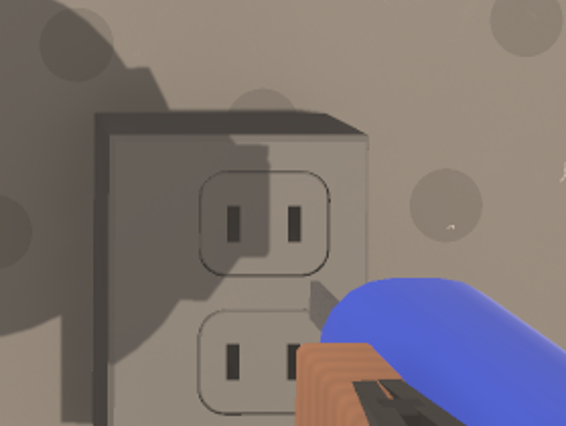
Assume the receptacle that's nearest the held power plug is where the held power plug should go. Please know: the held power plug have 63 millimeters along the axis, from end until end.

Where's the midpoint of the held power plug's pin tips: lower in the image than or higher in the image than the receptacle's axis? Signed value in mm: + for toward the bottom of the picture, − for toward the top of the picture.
0

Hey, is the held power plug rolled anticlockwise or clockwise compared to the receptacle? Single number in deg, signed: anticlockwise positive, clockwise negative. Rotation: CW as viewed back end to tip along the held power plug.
0

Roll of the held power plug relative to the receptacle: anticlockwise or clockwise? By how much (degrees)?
0°
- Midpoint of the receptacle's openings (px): (264, 223)
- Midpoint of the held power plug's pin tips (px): (351, 298)
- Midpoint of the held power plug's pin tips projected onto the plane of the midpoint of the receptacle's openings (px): (274, 224)
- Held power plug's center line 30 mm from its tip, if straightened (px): (467, 411)
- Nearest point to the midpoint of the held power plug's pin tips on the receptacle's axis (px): (339, 298)
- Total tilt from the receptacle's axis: 0°
